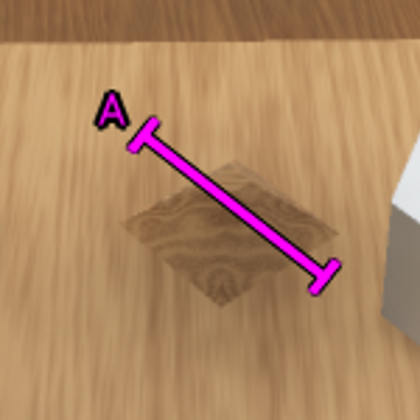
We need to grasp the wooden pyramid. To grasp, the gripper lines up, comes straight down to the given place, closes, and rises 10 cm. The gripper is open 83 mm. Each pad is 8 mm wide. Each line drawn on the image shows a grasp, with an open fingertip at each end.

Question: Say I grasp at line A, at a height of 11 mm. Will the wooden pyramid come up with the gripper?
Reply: No
